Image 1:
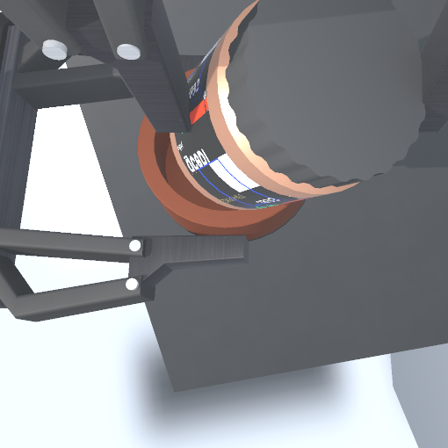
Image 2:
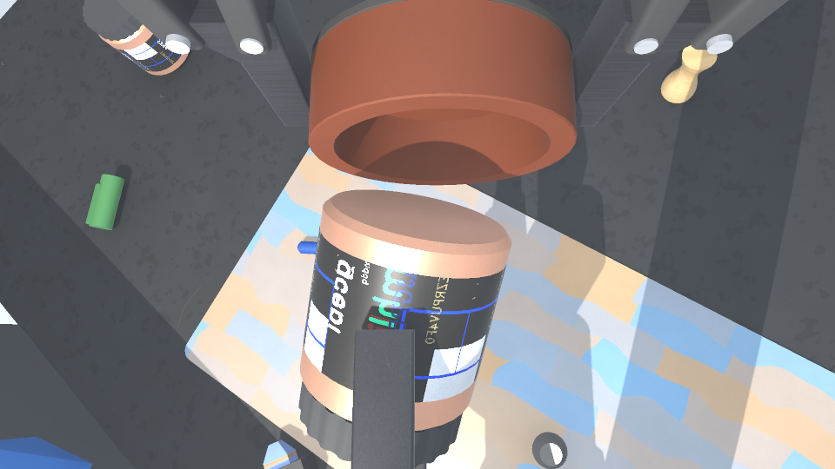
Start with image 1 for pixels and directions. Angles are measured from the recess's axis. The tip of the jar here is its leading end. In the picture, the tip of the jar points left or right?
left
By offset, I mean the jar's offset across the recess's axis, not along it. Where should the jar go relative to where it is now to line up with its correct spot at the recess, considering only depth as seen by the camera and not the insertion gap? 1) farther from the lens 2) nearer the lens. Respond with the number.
1
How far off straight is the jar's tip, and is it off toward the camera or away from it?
16.9°, away from the camera
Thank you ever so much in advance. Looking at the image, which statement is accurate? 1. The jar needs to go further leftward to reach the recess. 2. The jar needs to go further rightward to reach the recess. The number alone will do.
1
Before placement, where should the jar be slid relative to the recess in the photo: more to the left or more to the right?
It should be slid more to the left.
